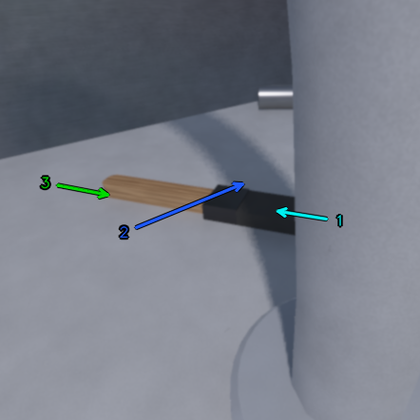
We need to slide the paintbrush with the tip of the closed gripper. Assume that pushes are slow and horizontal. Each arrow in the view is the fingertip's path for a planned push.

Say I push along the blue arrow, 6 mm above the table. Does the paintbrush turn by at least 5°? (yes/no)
yes
